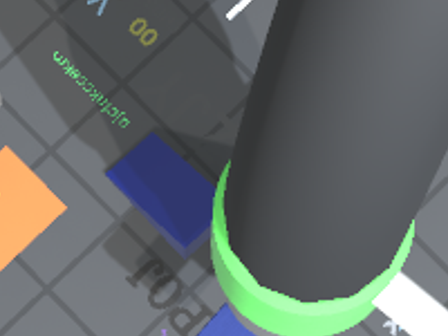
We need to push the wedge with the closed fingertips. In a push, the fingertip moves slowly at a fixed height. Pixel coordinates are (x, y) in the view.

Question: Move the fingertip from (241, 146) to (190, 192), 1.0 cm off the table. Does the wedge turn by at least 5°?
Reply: No.
